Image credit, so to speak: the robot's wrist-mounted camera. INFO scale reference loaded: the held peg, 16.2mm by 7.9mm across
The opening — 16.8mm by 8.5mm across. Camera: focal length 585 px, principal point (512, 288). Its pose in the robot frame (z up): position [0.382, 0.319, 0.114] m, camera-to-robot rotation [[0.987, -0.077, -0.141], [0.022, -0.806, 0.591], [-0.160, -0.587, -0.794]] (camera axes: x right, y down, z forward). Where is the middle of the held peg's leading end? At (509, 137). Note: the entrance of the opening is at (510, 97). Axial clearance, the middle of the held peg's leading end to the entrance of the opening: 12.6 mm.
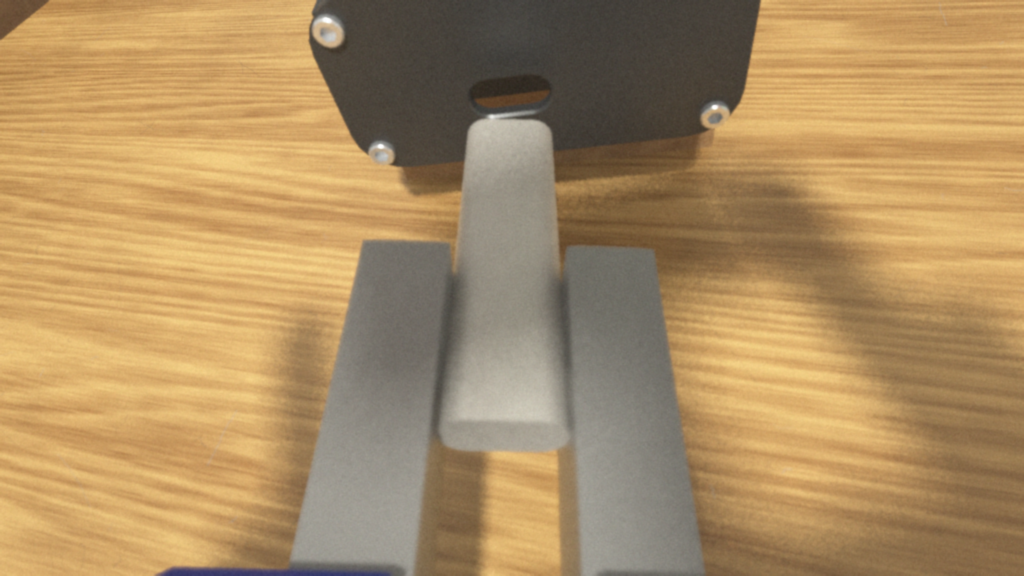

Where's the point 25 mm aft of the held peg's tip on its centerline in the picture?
(508, 225)
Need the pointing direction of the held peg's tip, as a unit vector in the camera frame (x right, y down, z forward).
[0.01, -0.75, 0.66]
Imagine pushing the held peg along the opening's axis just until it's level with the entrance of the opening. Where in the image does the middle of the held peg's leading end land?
(511, 97)
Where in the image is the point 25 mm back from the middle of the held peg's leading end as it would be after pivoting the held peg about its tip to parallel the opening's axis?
(506, 235)
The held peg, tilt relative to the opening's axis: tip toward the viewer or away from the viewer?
away
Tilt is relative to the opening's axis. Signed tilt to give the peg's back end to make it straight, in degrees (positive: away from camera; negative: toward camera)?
+5°
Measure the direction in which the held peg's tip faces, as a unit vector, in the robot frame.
[-0.03, 1.00, -0.09]
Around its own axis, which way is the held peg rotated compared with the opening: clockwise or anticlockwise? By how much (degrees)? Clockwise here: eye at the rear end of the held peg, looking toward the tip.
11 degrees clockwise
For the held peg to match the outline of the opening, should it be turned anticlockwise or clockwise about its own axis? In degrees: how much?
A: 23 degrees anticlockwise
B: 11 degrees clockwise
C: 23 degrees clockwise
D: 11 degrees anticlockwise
D
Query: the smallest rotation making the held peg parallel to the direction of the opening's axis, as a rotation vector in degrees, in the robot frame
[5, 0, -2]
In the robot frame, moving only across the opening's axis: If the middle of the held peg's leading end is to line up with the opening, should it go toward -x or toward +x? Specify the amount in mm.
0.2 mm -x
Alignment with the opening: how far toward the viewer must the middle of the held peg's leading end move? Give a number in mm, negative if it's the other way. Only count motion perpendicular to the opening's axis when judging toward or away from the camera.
+0.1
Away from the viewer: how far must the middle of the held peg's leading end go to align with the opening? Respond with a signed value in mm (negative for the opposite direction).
-0.1
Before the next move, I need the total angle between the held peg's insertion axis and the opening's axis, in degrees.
5
